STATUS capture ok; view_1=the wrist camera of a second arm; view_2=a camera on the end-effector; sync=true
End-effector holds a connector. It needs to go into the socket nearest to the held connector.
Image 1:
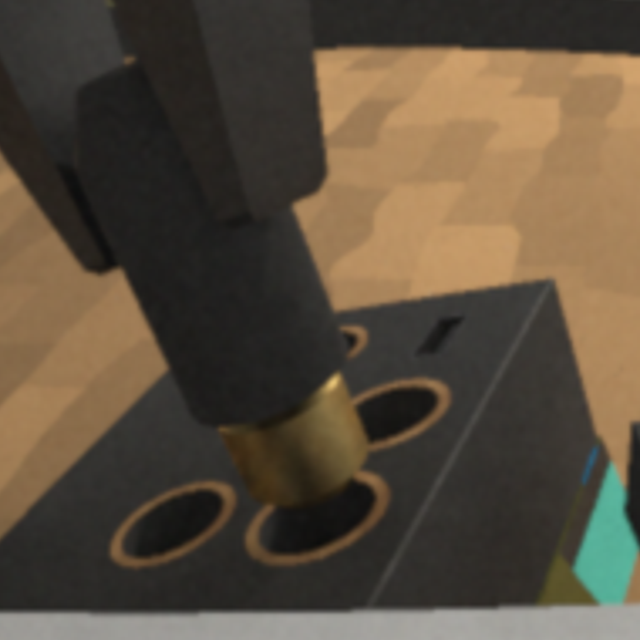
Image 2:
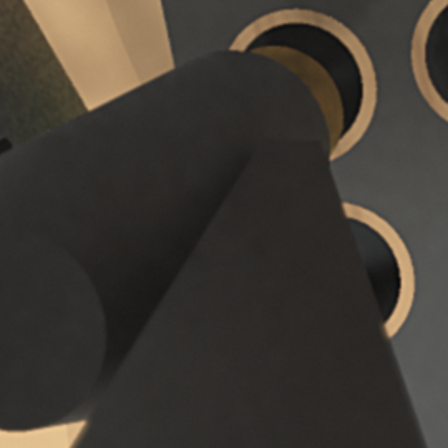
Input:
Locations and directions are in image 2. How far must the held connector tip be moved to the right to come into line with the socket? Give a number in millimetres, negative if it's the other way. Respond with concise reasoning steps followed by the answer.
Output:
Tip at [282, 109], socket at [298, 88]
Gap along the axis ≈ 4.1 mm
Pushed straight in, it lands at [292, 99]
Its miss has a component of 5.5 px to the left
Scale that way ≈ 8.73 px/mm
Offset = 5.5 / 8.73 = 0.6 mm
Final answer: 0.6

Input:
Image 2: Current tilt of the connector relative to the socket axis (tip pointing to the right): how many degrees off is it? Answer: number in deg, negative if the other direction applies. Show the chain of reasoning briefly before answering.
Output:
Tip at [282, 109]
50 mm back along its center line: [10, 327]
If it were straight, that would be at [28, 353]
The difference has a component of 17.5 px to the left
At about 16.3 px/mm, that's 17.5 / 16.3 = 1.1 mm
Its tail end leans asin(1.1 / 50) = 1° that way, so its tip points to the right
Final answer: 1

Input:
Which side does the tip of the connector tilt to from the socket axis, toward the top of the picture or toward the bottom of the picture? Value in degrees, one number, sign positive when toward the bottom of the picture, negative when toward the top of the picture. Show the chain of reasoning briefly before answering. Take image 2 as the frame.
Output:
Tip at [282, 109]
50 mm back along its center line: [10, 327]
If it were straight, that would be at [28, 353]
The difference has a component of 25.4 px toward the top of the picture
At about 16.64 px/mm, that's 25.4 / 16.64 = 1.5 mm
Its tail end leans asin(1.5 / 50) = 2° that way, so its tip points toward the bottom of the picture
Final answer: 2

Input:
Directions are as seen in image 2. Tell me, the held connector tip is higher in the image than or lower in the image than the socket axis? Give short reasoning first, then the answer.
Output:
Tip at [282, 109], socket at [298, 88]
Gap along the axis ≈ 4.1 mm
Pushed straight in, it lands at [292, 99]
Its miss has a component of 11.7 px toward the bottom of the picture
Scale that way ≈ 8.8 px/mm
Offset = 11.7 / 8.8 = 1.3 mm
Final answer: lower
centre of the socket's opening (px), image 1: [316, 515]
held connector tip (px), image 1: [314, 481]
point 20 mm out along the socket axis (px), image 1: [250, 366]
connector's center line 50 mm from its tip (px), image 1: [135, 66]
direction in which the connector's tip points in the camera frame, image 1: [0.30, 0.79, 0.53]
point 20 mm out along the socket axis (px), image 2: [237, 145]
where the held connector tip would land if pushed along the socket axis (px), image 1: [326, 509]

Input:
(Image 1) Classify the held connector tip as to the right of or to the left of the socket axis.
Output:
right
